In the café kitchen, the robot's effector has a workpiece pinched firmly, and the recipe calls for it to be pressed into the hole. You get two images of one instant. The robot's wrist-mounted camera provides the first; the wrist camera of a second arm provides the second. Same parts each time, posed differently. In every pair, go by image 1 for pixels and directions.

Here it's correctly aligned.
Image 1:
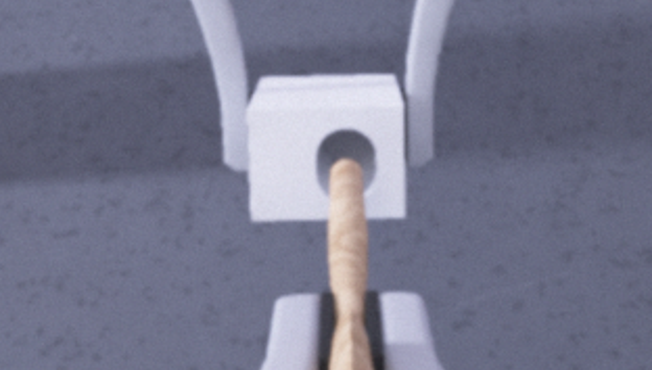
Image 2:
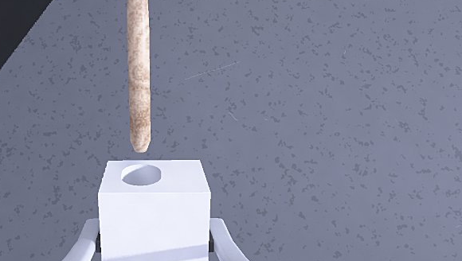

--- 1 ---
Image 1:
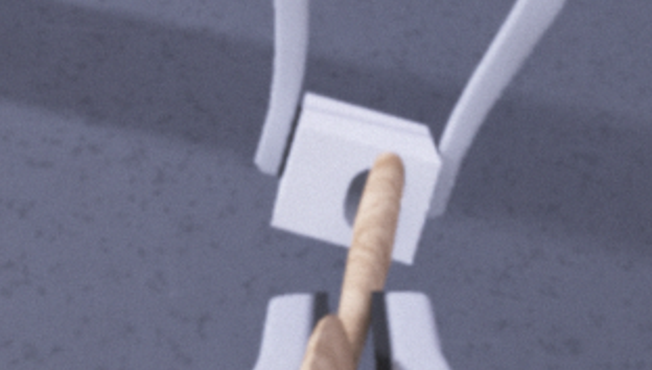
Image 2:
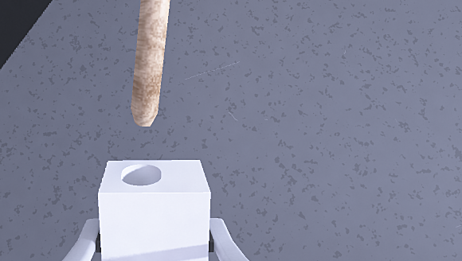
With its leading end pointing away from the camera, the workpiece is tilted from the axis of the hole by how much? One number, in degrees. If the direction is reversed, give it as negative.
-0.7
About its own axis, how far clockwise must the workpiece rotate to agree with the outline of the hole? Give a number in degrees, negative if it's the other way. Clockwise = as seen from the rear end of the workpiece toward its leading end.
17.6
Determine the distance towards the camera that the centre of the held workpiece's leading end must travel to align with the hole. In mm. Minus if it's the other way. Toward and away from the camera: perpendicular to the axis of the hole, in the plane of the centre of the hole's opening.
-14
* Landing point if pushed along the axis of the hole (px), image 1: [385, 142]

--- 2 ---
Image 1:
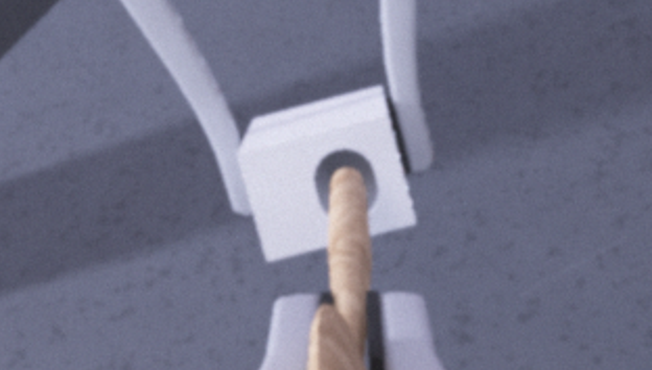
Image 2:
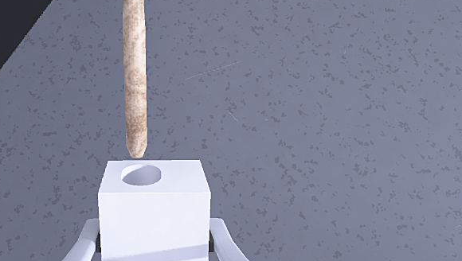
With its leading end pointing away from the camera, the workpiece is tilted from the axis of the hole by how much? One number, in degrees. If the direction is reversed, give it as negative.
0.2
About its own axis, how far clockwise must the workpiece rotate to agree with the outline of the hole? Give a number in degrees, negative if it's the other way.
0.0
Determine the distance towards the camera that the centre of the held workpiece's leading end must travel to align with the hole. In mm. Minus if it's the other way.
-2
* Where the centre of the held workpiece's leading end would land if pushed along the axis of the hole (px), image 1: [349, 176]

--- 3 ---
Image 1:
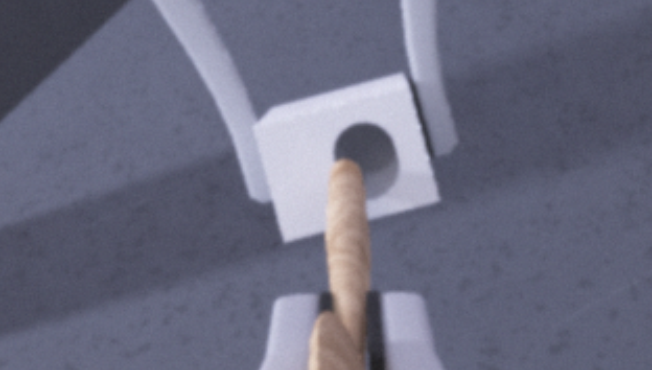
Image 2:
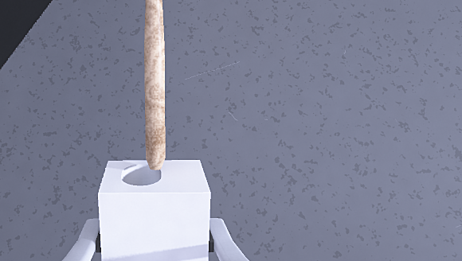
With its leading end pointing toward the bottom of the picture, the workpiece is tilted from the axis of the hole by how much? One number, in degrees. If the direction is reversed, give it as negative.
-6.3
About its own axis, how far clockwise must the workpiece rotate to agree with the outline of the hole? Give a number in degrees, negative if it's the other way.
1.0
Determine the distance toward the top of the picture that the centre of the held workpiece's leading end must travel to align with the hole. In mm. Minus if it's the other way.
3
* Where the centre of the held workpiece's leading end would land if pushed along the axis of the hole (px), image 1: [347, 176]
